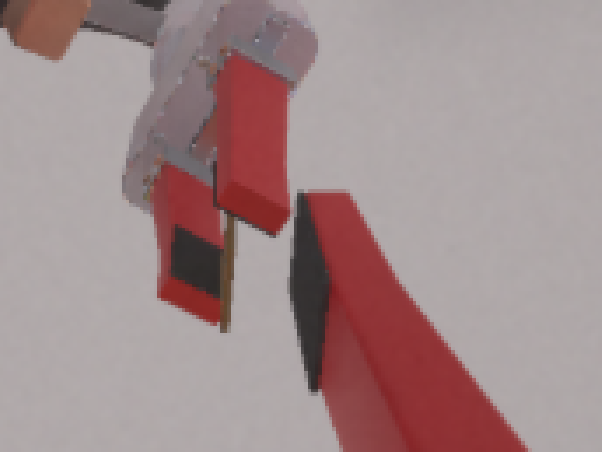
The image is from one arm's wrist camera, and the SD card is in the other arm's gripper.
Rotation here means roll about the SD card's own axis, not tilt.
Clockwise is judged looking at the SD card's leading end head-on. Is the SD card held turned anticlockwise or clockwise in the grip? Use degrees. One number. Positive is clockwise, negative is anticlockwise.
-27
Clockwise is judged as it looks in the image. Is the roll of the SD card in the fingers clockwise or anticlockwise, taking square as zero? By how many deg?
27° anticlockwise
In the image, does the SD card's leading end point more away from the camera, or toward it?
toward
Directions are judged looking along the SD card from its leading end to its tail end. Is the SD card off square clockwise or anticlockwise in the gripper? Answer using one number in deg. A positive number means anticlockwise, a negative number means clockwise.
27
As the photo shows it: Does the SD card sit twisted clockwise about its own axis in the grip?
no
